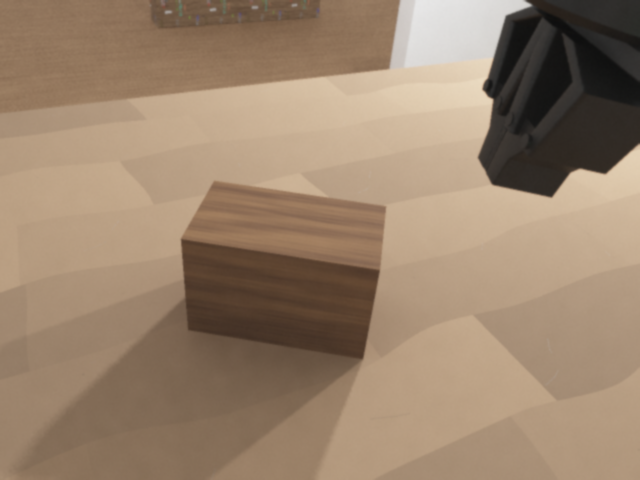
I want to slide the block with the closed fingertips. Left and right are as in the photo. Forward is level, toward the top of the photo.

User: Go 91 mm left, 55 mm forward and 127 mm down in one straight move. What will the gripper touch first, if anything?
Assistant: The block
